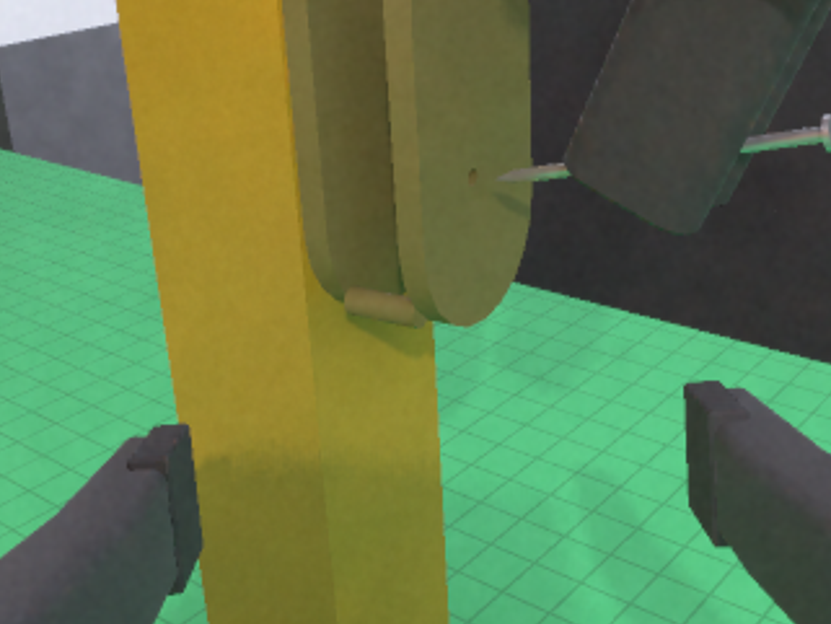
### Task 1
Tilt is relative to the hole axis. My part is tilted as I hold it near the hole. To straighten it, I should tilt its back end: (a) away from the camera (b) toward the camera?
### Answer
a
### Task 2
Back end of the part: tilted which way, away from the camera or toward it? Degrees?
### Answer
Toward the camera, 5°
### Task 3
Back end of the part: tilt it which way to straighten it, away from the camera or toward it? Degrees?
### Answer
Away from the camera, 5°
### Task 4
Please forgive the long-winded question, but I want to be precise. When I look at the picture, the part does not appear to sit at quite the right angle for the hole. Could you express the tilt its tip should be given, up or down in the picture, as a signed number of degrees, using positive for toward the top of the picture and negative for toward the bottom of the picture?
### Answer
+13°
